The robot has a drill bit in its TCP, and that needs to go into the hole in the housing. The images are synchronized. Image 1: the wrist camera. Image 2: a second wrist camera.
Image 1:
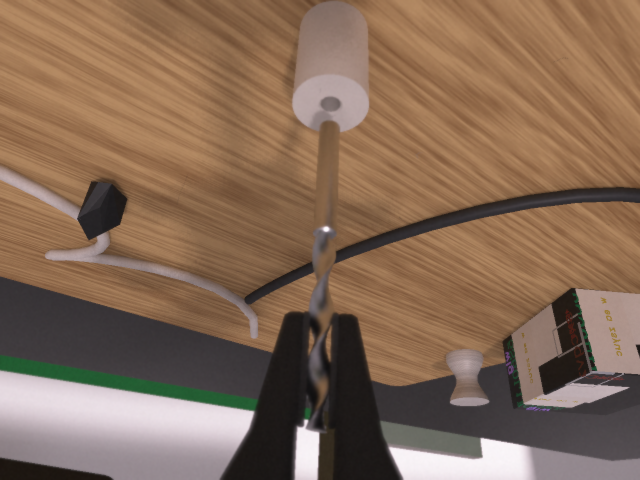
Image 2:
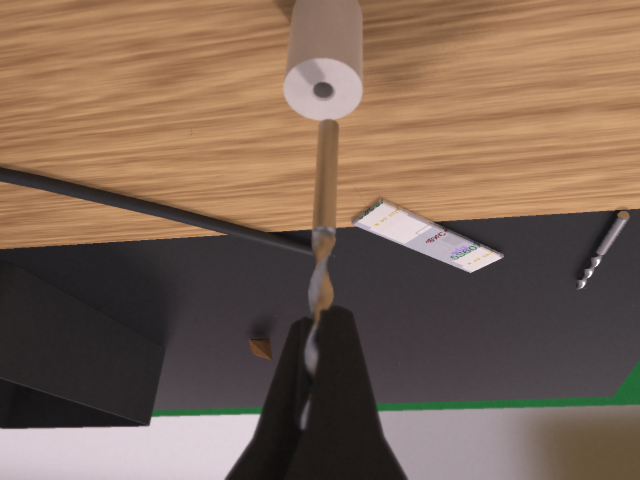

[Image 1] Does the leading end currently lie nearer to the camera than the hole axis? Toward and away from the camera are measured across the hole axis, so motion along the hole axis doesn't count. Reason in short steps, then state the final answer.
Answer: Image 1: leading end at [329, 126], hole at [330, 105]
Image 2: leading end at [328, 124], hole at [322, 91]
Let g be the gap along the axis, d the offset away from image 1's camera, and s the offset to the right in image 1
s ≈ 0.0 mm
In image 1 it looks 4.9 mm out along the axis: 0.68 g + 0.73 d = 4.9
In image 2 it looks 7.7 mm out along the axis: 0.66 g - 0.47 d + 0.58 s = 7.7
Solving: g = 9.9 mm, d = -2.5 mm
Final answer: yes
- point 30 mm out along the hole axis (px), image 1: [326, 198]
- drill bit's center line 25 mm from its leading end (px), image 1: [326, 209]
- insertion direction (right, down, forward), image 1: [0.04, -0.85, 0.52]
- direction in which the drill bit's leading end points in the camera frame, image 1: [0.04, -0.85, 0.52]
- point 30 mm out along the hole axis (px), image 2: [317, 185]
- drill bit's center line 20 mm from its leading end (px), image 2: [325, 189]
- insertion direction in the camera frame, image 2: [0.04, -0.85, 0.52]
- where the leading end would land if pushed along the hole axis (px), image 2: [330, 97]
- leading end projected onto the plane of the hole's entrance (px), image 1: [330, 98]
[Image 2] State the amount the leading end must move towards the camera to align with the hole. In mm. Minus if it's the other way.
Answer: 1.6
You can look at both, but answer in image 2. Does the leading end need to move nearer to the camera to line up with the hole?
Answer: yes
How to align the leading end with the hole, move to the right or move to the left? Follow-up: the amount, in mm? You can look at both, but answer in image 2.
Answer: 1.9 mm left
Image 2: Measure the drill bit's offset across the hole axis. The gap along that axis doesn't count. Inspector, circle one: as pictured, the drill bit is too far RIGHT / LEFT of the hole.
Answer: Right
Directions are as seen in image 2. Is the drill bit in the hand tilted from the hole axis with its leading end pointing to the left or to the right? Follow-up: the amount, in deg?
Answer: 0°
